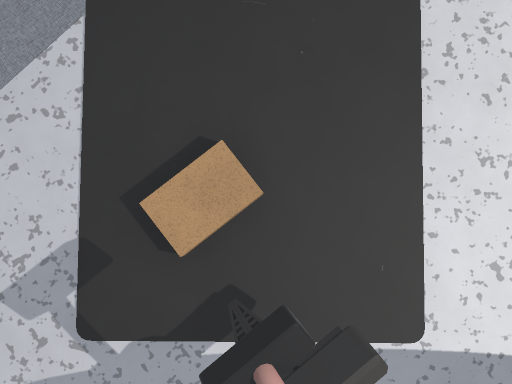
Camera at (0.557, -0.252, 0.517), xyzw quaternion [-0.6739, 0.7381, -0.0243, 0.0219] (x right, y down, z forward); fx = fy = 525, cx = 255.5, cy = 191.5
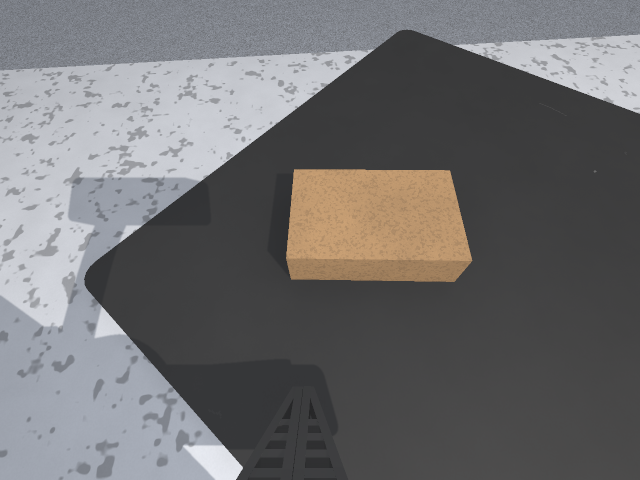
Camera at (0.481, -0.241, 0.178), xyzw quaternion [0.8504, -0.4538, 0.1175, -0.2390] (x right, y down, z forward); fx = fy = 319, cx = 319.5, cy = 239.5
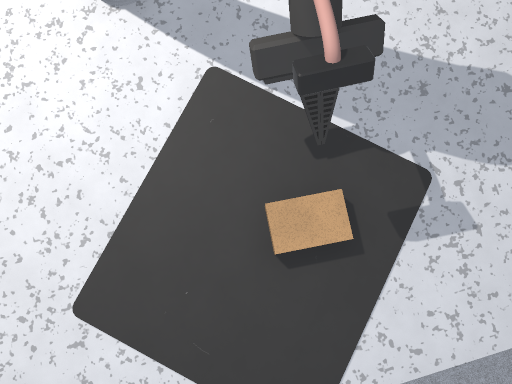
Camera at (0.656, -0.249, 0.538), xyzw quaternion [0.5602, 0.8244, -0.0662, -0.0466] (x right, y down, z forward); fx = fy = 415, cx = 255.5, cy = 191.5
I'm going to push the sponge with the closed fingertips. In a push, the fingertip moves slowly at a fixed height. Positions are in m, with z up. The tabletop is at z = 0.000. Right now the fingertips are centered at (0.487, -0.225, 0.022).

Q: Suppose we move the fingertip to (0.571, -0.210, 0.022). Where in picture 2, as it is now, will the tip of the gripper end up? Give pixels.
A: (368, 240)

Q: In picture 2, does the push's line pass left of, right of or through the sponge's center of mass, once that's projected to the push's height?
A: Through it

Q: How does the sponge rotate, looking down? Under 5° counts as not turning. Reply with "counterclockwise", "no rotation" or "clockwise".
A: no rotation
